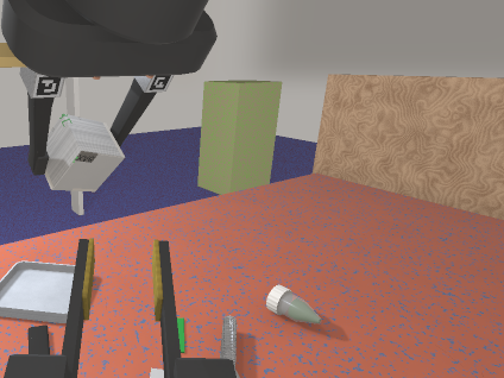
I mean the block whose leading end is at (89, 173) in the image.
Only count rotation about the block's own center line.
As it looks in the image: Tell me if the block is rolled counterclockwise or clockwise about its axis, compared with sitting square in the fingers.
Clockwise
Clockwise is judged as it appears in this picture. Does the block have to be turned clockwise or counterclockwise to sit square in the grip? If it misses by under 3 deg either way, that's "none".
Counterclockwise
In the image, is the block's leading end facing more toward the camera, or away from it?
Toward
